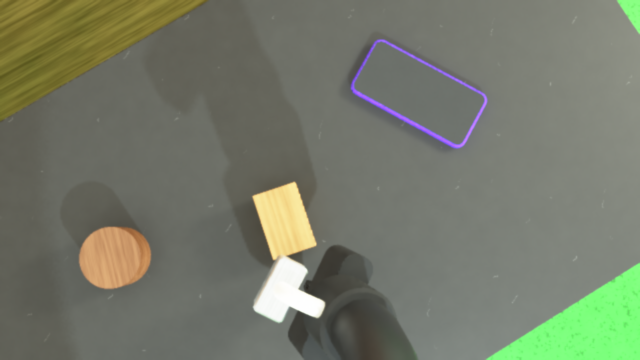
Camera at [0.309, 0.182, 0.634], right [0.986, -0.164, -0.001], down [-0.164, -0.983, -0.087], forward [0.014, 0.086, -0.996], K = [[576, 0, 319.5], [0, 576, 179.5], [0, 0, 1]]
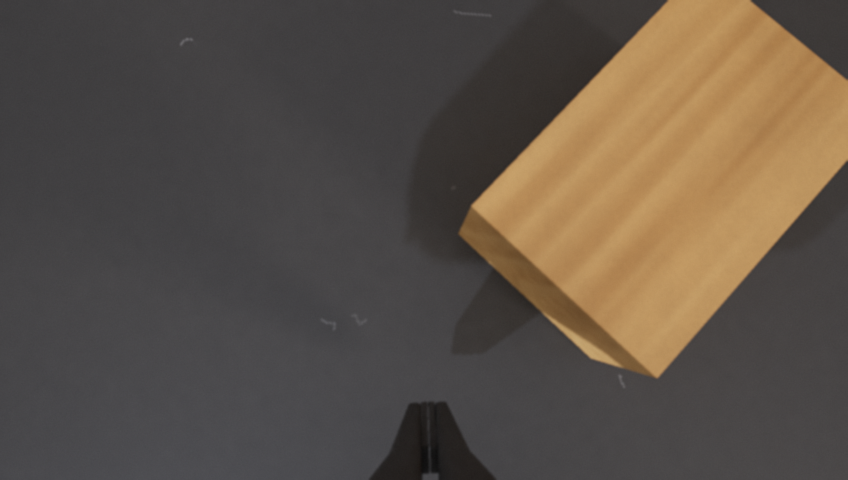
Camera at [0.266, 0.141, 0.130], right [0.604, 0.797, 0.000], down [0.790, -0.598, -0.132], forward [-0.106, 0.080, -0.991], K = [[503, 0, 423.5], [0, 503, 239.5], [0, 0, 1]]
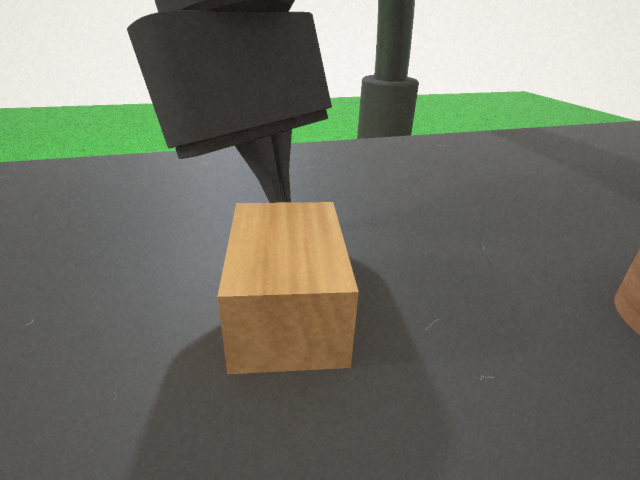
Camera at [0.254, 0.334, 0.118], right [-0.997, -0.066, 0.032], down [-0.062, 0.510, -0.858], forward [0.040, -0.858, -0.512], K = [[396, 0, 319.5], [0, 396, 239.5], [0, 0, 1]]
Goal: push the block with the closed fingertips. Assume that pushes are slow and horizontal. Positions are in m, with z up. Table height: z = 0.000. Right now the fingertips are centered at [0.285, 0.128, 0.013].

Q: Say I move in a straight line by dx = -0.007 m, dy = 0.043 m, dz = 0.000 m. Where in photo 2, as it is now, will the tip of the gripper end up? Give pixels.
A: [556, 273]

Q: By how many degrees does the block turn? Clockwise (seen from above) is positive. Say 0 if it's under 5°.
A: 0

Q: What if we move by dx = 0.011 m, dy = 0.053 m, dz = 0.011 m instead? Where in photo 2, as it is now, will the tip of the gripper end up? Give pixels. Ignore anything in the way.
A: [662, 306]
